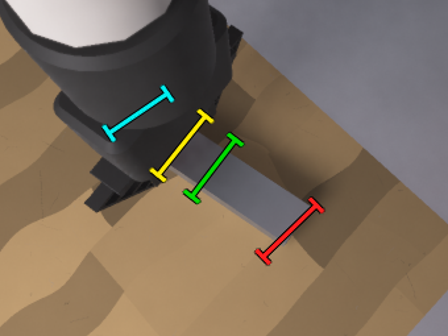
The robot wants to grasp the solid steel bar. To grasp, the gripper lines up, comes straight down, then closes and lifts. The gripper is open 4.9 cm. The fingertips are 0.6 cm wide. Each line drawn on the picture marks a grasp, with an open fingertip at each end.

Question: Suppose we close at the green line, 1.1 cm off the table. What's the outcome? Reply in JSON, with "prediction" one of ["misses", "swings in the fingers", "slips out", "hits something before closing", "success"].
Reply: {"prediction": "success"}
